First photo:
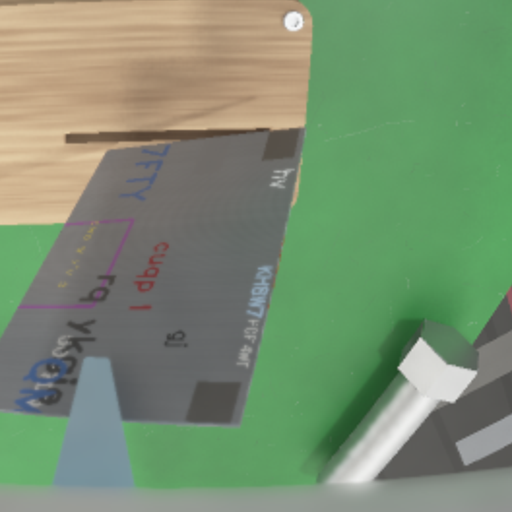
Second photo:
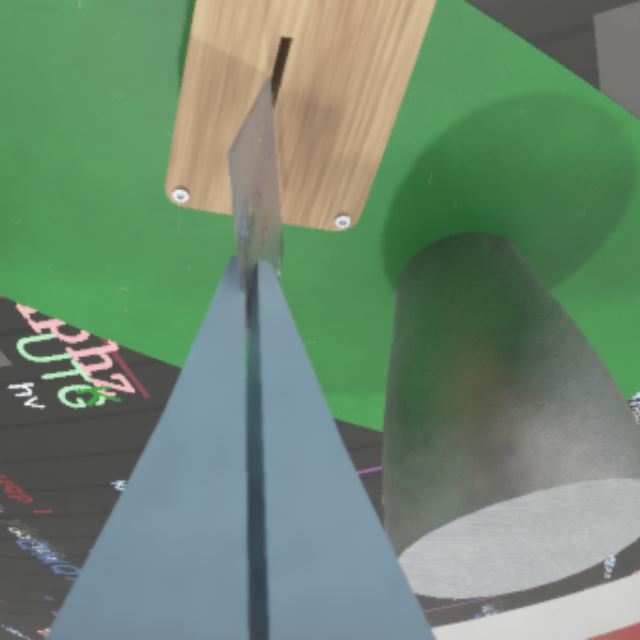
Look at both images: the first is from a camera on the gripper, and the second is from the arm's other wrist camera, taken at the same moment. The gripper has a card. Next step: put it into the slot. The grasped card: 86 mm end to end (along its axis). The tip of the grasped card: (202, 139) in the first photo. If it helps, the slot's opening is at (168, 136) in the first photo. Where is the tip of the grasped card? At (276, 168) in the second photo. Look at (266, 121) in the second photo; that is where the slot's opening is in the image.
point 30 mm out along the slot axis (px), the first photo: (177, 191)
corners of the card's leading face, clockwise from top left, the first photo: (111, 149), (300, 126), (301, 129), (112, 151)
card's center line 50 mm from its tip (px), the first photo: (146, 275)
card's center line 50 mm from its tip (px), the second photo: (261, 229)
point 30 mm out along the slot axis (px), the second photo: (266, 182)
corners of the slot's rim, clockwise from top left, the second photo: (281, 37), (292, 39), (252, 195), (243, 193)
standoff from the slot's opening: 12.0 mm
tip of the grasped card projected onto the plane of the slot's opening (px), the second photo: (275, 145)
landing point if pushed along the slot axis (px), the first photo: (197, 120)

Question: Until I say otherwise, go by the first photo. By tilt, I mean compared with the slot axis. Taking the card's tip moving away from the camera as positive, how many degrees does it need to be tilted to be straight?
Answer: 5°

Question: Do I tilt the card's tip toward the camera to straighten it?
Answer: No.

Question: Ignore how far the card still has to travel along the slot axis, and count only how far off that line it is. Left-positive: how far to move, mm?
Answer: 8.4 mm

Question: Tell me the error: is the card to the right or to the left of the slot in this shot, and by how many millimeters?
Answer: To the right, 8.4 millimeters

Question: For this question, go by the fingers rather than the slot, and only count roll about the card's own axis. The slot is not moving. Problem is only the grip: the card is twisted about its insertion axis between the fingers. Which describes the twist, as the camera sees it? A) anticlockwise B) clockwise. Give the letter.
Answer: A

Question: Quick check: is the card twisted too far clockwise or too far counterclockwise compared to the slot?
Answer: counterclockwise

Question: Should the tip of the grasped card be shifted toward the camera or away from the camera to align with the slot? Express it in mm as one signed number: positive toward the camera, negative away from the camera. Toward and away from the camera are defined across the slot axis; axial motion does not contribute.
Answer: -3.0

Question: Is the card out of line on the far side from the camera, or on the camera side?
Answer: On the camera side, 3.0 mm.

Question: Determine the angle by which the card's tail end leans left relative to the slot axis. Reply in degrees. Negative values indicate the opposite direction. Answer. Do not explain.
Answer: 20

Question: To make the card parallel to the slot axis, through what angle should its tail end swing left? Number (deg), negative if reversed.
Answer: -20
